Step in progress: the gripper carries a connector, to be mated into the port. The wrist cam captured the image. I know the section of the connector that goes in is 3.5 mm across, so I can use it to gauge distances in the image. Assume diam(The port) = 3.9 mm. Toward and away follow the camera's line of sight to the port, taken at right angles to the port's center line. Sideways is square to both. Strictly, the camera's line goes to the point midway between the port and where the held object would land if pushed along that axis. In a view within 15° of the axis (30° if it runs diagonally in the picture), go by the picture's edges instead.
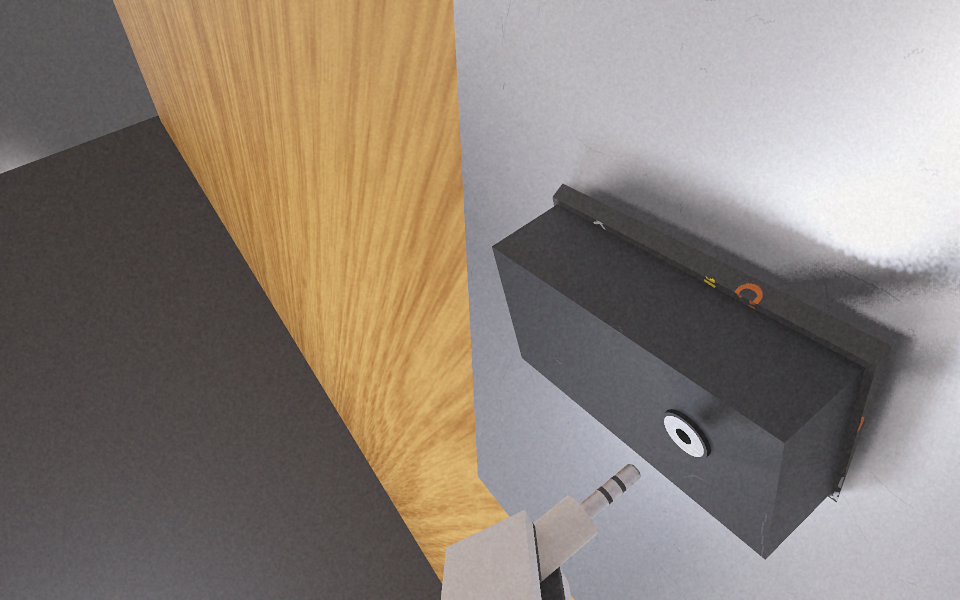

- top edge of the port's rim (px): (676, 428)
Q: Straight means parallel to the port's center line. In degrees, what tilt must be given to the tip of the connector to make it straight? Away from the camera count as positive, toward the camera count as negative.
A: +2°
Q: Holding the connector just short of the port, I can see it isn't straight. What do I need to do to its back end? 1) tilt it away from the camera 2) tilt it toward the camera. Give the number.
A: 2
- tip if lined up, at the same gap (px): (641, 472)
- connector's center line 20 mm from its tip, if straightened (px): (559, 535)
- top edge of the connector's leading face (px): (631, 464)
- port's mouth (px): (683, 436)
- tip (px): (635, 469)
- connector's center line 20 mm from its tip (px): (557, 535)
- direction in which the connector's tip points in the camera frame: [0.80, -0.54, 0.28]
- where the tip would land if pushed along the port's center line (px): (676, 434)
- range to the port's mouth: 13.5 cm
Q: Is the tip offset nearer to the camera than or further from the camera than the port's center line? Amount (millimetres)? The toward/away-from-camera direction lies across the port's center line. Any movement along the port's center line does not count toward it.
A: further, 2 mm
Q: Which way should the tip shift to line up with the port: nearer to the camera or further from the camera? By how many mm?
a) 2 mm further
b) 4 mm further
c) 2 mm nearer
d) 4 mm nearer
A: c
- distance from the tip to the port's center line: 2 mm
